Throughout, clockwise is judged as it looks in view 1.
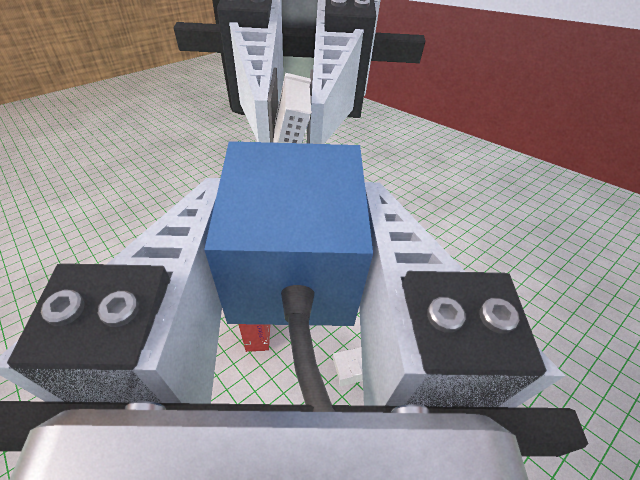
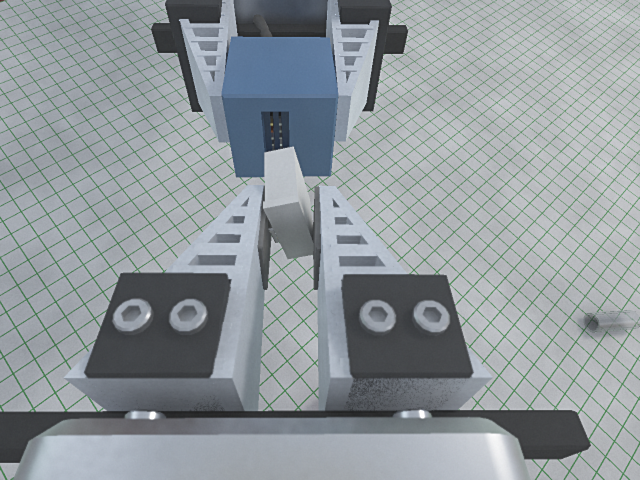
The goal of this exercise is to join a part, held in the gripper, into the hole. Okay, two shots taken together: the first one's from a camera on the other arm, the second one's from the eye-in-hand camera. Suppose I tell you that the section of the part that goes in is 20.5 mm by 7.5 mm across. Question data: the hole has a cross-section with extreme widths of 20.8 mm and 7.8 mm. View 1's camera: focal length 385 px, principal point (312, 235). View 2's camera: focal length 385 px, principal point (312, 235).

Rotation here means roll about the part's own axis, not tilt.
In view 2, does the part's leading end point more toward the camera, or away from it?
away

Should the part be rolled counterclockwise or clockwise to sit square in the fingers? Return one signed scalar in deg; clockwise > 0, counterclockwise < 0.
-12.8

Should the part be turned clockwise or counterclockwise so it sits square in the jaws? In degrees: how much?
counterclockwise, 12.8°
